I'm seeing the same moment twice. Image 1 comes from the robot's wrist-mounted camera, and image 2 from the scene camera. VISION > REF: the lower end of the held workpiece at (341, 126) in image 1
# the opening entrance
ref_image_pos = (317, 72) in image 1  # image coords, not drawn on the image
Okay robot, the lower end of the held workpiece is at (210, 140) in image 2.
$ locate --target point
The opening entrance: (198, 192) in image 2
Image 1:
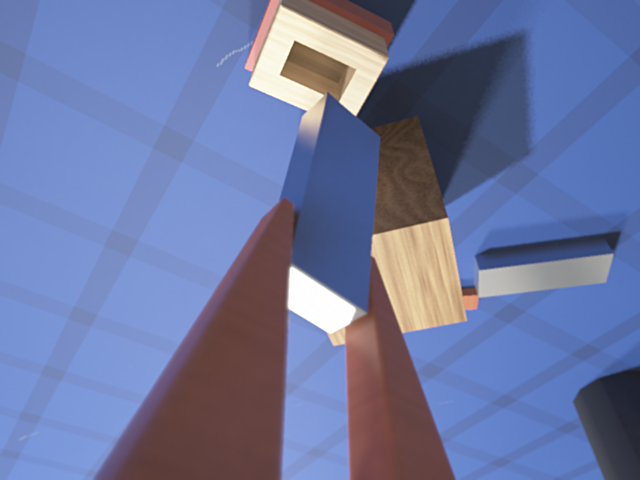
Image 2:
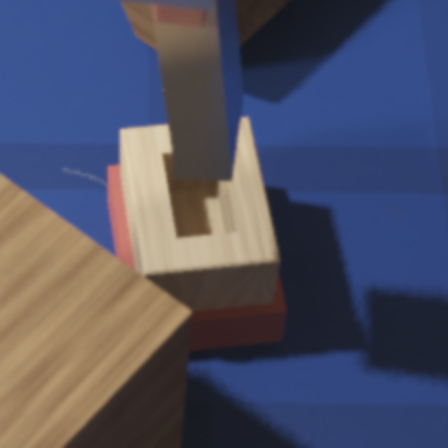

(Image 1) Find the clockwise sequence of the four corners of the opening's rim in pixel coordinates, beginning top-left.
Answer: (294, 39), (356, 69), (339, 102), (278, 75)
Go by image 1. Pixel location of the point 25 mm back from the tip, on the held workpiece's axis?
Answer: (330, 189)
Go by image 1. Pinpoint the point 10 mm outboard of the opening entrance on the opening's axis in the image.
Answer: (317, 87)
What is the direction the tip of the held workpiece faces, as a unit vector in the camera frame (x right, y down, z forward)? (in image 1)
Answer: [0.12, -0.71, 0.70]
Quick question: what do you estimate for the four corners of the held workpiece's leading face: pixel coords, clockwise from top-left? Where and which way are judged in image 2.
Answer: (188, 100), (243, 102), (232, 182), (175, 180)
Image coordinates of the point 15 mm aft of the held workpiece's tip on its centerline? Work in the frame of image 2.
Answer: (203, 80)
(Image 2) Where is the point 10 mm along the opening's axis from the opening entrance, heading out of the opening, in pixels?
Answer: (201, 160)
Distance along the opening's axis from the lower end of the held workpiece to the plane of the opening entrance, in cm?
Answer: 2.49 cm
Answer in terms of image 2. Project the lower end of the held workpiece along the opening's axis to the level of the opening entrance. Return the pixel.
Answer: (202, 223)
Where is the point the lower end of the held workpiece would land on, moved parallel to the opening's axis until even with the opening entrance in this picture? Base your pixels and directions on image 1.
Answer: (338, 83)
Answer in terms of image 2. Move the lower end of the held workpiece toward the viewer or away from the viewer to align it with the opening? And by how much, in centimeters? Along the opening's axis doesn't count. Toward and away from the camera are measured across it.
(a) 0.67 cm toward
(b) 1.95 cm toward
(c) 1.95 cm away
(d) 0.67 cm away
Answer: d
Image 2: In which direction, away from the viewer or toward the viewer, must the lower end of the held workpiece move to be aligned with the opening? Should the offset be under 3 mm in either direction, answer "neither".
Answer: away
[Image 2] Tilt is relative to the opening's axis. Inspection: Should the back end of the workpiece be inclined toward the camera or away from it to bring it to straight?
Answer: The back end should be inclined 3.3° toward the camera.
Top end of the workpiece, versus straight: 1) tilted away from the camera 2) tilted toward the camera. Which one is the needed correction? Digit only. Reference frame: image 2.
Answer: 2
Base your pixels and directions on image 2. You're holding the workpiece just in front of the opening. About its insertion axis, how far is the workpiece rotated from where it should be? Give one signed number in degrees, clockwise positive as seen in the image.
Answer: +15.7°
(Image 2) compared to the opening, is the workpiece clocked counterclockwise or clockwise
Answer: clockwise
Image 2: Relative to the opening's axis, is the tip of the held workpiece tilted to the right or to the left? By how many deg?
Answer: right, 7.4°
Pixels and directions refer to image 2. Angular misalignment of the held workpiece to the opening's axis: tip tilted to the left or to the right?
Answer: right
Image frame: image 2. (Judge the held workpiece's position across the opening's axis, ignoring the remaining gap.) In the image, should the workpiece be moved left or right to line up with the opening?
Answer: Left
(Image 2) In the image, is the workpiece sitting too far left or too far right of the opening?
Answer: Right
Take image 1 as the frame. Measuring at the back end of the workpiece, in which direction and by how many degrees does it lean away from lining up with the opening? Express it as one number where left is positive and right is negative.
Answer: +7.3°
